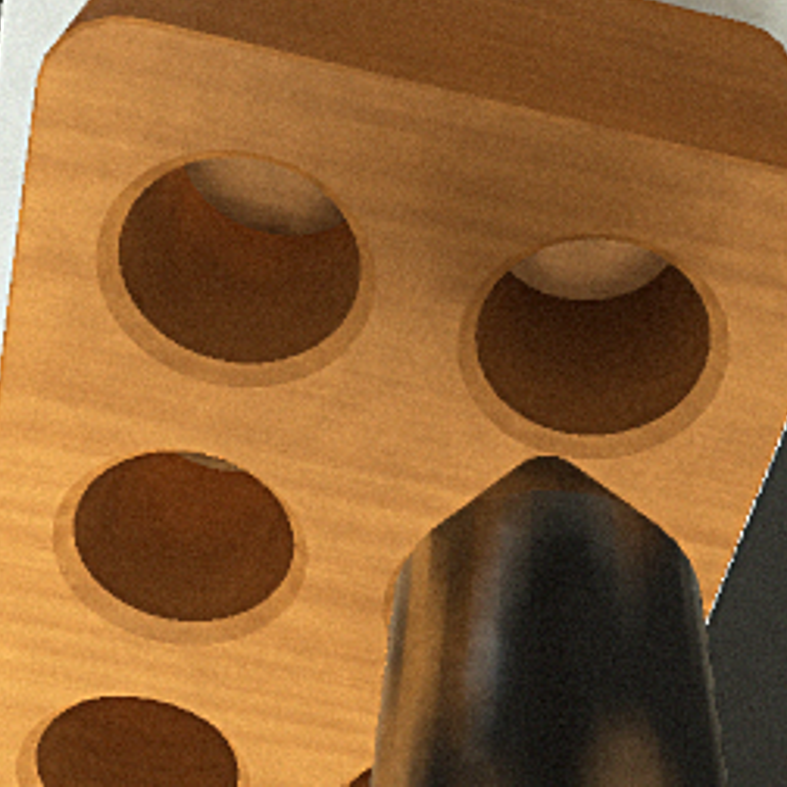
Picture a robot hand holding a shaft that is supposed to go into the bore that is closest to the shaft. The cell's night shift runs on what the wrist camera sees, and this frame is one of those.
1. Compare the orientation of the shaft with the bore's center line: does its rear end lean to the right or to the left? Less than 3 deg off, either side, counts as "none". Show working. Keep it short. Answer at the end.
Tip at x=546, y=485
30 mm back along its center line: x=548, y=745
If it were straight, that would be at x=545, y=745
The difference has a component of 2.9 px to the right
At about 12.69 px/mm, that's 2.9 / 12.69 = 0.2 mm
Its rear end leans asin(0.2 / 30) = 0° that way
Answer: none
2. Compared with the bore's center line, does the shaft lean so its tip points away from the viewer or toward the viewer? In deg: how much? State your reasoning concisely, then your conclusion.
If it were straight, the shaft would be seen about 41° from end-on
It's seen about 41° from end-on
Its rear end leans 41 - 41 = 0°
Answer: 0 deg
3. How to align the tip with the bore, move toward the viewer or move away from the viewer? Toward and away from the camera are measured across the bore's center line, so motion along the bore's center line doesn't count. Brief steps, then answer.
Tip at x=546, y=485, bore at x=593, y=350
Gap along the axis ≈ 27.5 mm
Pushed straight in, it lands at x=547, y=322
Its miss has a component of 29.4 px toward the viewer
Scale that way ≈ 7.17 px/mm
Offset = 29.4 / 7.17 = 4.1 mm
Answer: away
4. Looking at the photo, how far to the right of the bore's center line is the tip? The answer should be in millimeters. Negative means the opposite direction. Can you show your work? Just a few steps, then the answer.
Tip at x=546, y=485, bore at x=593, y=350
Gap along the axis ≈ 27.5 mm
Pushed straight in, it lands at x=547, y=322
Its miss has a component of 45.6 px to the left
Scale that way ≈ 8.61 px/mm
Offset = 45.6 / 8.61 = 5.3 mm
Answer: -5.3
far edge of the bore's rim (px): x=594, y=446
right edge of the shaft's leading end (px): x=584, y=484
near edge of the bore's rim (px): x=592, y=248
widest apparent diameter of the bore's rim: 238 px
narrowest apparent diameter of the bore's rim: 196 px
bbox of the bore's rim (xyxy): [475, 249, 712, 445]
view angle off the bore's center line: 36 deg
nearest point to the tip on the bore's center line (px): x=600, y=517
